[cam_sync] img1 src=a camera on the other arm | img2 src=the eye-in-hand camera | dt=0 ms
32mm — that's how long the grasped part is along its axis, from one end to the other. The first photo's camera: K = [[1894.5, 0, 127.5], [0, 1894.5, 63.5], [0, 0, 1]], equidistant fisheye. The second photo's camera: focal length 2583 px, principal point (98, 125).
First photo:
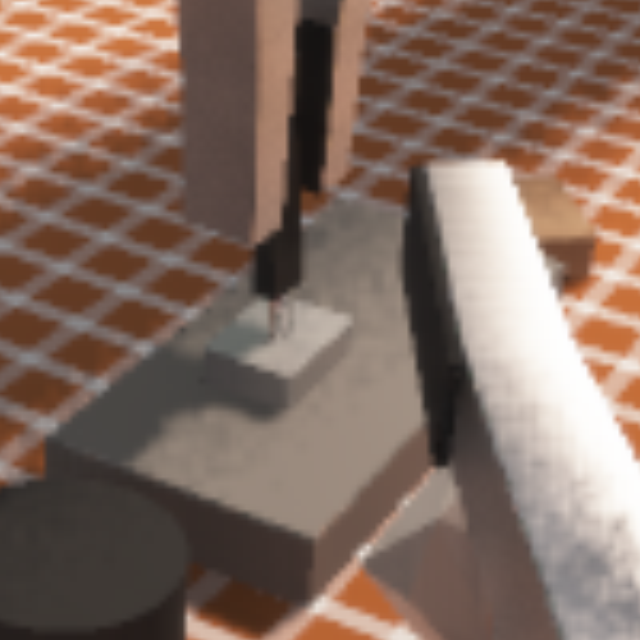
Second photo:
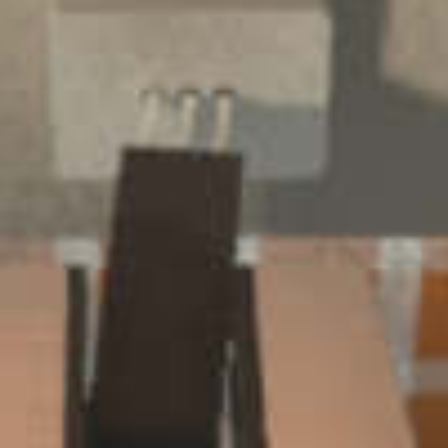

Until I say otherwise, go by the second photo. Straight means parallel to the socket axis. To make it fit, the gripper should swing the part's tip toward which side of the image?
Left
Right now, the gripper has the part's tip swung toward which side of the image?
Right
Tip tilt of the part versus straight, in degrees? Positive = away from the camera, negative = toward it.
-9°
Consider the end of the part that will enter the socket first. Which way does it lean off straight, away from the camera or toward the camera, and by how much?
Toward the camera, 9°
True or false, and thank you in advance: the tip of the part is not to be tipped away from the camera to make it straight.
False
